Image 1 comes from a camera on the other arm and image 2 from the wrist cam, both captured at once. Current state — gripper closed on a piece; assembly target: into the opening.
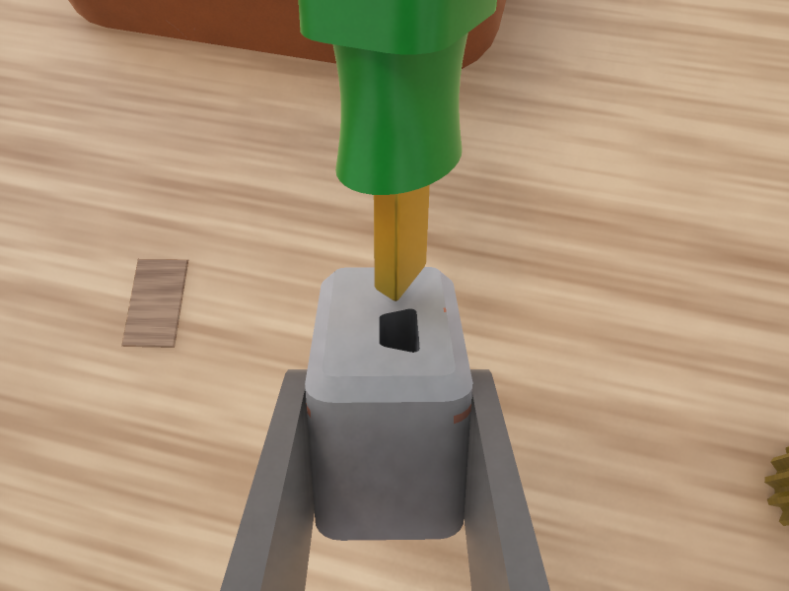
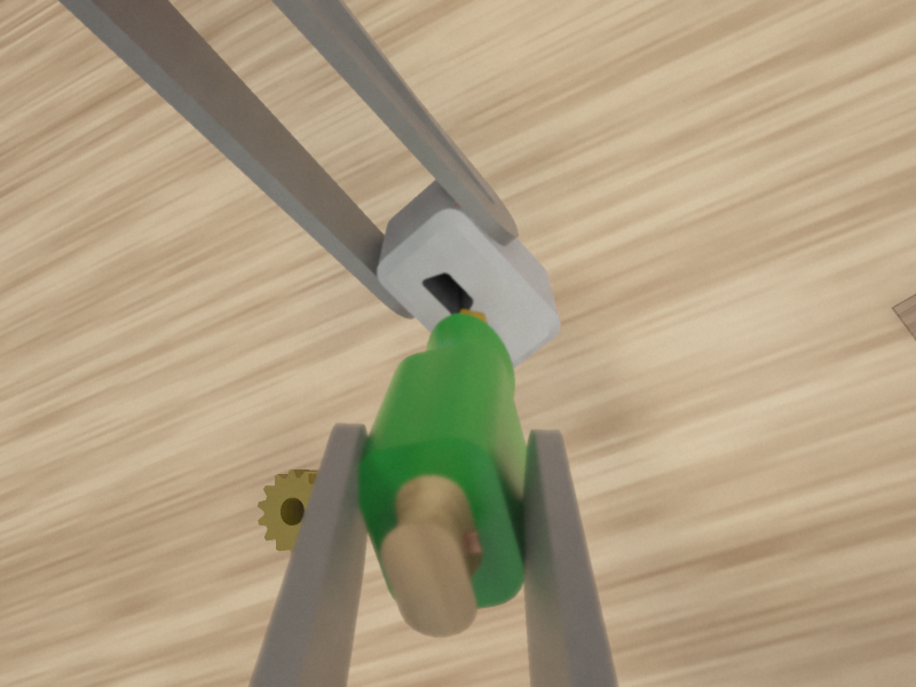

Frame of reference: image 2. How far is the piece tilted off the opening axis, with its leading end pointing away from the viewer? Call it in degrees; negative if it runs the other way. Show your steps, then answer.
If it were straight, the piece would be seen about 27° from end-on
It's seen about 22° from end-on
Its tail end leans 27 - 22 = 5° toward the viewer, so its leading end points away from the viewer
Final answer: 5

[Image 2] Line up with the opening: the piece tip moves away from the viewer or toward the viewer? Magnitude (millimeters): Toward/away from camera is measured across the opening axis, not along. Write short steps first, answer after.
Image 2: leading end at (478, 332), opening at (450, 294)
Image 1: leading end at (398, 279), opening at (398, 329)
Let g be the gap along the axis, d the offset away from image 2's camera, and s the offset to the right in image 2
s ≈ 5.2 mm
In image 2 it looks 7.2 mm out along the axis: 0.41 g + 0.91 d - 0.04 s = 7.2
In image 1 it looks 7.5 mm out along the axis: 0.85 g + 0.41 d + 0.32 s = 7.5
Solving: g = 3.8 mm, d = 6.4 mm
Final answer: Toward, 6.4 mm

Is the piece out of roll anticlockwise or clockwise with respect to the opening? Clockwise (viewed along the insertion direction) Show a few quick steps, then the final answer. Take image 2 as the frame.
Across its leading end, its midline runs from (467, 334) to (489, 329)
Matched to the opening, that would run from (470, 338) to (487, 325)
So it's rolled about 26° clockwise
Final answer: Clockwise

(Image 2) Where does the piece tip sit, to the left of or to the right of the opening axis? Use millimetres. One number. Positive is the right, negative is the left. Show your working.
Leading end at (478, 332), opening at (450, 294)
Gap along the axis ≈ 3.7 mm
Pushed straight in, it lands at (477, 323)
Its miss has a component of 26.6 px to the right
Scale that way ≈ 5.07 px/mm
Offset = 26.6 / 5.07 = 5.2 mm
Final answer: 5.2

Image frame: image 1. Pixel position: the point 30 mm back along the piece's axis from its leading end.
(401, 79)

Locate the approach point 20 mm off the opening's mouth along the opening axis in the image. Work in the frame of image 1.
(399, 194)

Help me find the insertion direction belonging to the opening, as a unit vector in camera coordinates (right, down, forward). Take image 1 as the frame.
[0.00, 0.88, 0.48]

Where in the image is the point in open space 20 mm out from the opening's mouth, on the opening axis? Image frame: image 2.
(450, 342)

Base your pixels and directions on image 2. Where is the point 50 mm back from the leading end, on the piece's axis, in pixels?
(452, 462)

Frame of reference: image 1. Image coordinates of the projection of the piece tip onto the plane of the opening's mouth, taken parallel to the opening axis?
(398, 300)

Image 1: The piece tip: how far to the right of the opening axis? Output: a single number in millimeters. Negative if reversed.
-0.1

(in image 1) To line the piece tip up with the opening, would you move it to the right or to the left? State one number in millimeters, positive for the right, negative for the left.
0.1
